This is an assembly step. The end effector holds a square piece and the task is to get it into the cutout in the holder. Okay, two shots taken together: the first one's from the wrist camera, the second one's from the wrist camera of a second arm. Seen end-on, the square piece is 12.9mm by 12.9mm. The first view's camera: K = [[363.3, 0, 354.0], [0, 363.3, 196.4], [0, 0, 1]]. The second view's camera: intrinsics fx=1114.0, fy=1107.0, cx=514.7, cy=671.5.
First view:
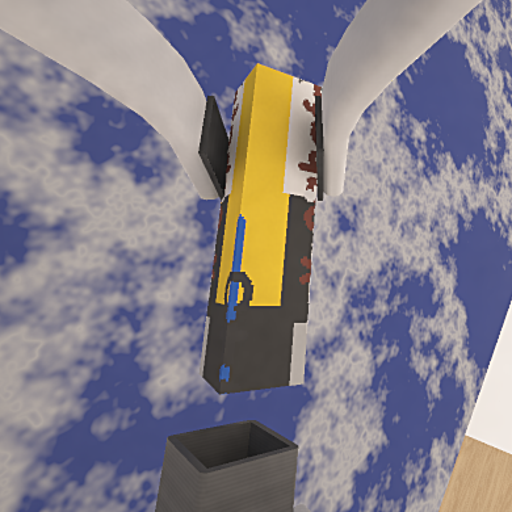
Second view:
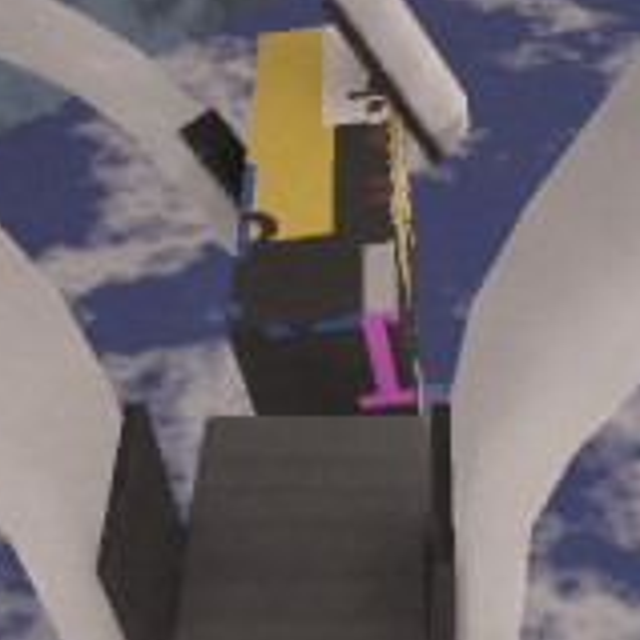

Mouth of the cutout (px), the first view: [232, 441]
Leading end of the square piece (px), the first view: [249, 378]
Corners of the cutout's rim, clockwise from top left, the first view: [175, 437], [251, 422], [290, 446], [207, 468]
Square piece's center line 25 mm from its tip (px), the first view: [264, 225]
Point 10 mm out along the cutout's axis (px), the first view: [241, 373]
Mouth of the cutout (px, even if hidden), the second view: [325, 499]
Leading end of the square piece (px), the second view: [331, 390]
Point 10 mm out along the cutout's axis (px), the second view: [331, 416]
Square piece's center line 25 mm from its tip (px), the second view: [333, 221]
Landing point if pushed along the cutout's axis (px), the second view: [325, 471]
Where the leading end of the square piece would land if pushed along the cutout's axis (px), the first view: [241, 447]
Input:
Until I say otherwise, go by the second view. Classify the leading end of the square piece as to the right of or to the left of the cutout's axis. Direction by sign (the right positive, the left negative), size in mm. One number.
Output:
-0.2
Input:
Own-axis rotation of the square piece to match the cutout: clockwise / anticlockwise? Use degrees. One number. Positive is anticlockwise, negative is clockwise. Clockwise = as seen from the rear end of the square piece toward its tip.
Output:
8
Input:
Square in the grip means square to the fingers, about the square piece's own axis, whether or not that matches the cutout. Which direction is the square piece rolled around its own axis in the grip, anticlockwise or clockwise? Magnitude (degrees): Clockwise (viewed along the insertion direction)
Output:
28° anticlockwise
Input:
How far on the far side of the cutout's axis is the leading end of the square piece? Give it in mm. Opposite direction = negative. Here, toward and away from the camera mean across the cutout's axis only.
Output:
-2.8
